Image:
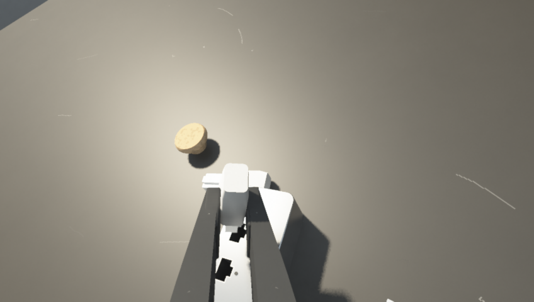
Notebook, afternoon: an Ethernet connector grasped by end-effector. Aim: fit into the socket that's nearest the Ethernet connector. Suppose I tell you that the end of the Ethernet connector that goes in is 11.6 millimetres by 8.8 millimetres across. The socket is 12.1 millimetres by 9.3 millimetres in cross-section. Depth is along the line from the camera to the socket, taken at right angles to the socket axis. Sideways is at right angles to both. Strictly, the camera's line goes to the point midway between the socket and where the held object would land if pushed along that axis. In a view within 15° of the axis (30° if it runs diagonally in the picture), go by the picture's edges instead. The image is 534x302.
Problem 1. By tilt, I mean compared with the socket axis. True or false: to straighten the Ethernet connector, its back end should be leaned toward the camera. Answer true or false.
false
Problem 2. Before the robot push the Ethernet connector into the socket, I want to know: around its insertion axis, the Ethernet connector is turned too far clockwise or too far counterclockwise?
Too far counterclockwise
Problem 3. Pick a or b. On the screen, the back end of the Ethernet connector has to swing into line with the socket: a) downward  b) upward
a
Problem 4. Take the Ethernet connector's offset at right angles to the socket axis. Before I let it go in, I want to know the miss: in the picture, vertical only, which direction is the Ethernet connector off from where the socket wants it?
Up
